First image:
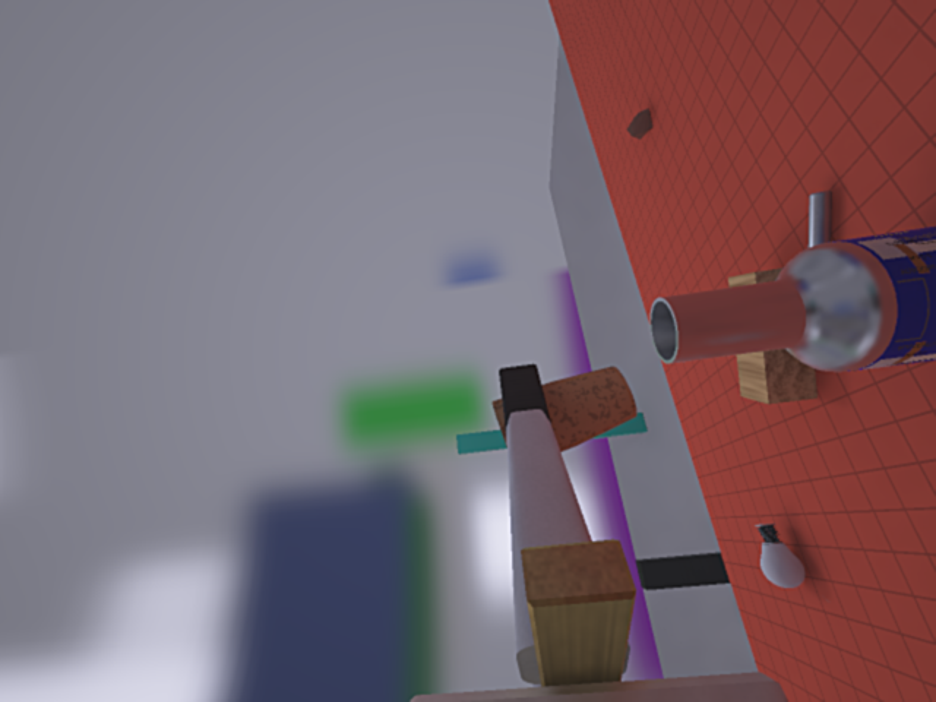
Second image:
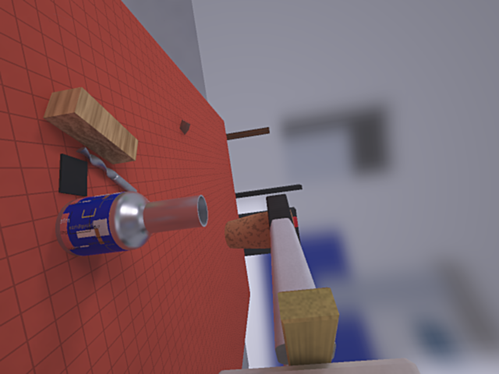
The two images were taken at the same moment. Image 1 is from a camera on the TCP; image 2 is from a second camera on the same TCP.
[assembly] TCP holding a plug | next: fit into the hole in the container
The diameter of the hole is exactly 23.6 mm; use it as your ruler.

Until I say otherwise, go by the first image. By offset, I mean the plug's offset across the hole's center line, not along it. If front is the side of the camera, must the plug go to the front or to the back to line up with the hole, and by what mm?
To the back, 23 mm.
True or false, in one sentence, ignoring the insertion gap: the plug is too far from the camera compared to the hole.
False, it is not too far from the camera.
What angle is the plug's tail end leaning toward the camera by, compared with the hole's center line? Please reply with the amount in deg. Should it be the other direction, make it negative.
0
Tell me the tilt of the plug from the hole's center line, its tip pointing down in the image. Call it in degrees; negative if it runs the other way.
-13
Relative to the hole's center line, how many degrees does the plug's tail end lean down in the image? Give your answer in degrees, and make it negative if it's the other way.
13
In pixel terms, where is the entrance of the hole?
(662, 330)
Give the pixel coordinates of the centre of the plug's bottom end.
(623, 391)
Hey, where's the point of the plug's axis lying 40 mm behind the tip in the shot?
(511, 432)
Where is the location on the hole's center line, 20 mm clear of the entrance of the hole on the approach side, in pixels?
(611, 337)
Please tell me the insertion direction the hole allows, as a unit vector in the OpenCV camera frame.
[0.99, -0.14, -0.08]
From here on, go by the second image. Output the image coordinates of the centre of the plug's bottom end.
(230, 234)
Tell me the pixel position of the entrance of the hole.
(202, 210)
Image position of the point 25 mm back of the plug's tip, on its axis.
(265, 230)
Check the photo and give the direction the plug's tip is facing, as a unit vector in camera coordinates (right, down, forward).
[-0.94, 0.19, 0.30]
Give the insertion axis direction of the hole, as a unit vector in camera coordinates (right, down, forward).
[-0.99, 0.14, 0.08]
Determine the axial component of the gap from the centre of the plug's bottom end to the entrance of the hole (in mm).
25 mm
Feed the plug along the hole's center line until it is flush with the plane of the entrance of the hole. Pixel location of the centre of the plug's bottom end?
(195, 238)
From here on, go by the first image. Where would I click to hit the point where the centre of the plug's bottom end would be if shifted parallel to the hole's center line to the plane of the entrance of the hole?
(700, 381)
